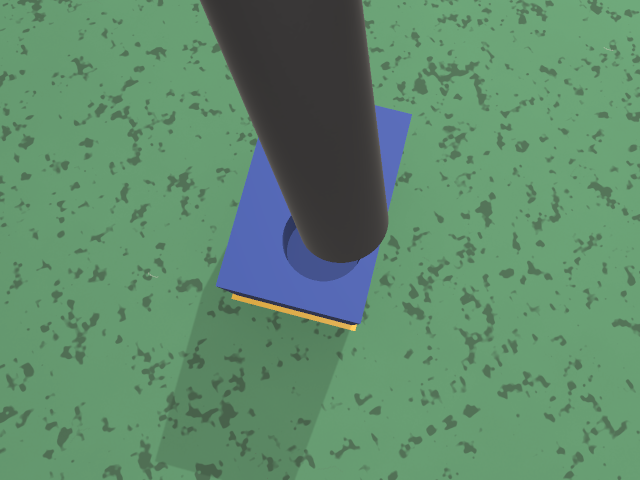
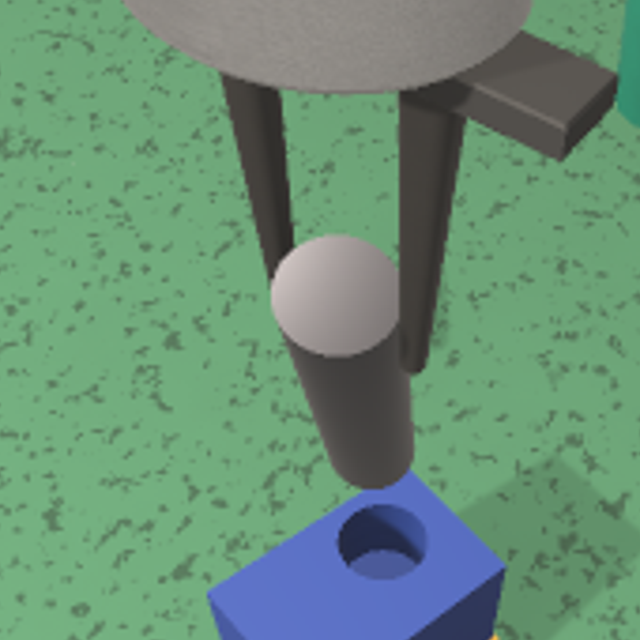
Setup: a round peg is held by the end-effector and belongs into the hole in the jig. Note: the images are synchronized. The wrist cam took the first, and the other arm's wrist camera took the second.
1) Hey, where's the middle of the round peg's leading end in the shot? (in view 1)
(343,221)

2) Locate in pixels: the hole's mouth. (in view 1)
(323,240)

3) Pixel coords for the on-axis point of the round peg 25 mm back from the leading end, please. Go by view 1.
(330,172)

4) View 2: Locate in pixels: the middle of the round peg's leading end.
(371,448)

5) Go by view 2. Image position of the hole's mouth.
(383,541)

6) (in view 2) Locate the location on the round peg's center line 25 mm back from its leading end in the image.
(365,421)

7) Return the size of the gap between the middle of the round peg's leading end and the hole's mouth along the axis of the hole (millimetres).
44.5

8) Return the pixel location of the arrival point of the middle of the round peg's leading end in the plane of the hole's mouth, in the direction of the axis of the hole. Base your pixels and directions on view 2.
(373,529)

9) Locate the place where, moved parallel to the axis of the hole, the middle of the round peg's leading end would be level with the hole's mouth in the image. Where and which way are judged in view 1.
(338,245)

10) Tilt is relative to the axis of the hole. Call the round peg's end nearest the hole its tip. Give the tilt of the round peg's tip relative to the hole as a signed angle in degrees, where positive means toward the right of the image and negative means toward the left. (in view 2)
+3°

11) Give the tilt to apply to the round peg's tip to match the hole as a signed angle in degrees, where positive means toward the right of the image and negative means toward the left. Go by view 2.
-3°

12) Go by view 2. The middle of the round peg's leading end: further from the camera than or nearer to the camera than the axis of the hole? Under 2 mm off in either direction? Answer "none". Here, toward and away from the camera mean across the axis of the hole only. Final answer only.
further

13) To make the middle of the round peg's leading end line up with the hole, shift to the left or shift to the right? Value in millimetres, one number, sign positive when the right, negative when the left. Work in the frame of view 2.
3.1

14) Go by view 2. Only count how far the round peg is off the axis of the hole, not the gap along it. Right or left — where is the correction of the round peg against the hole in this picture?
Right

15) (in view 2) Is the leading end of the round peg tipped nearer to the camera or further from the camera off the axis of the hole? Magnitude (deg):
20° further

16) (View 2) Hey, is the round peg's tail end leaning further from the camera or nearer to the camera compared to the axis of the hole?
nearer
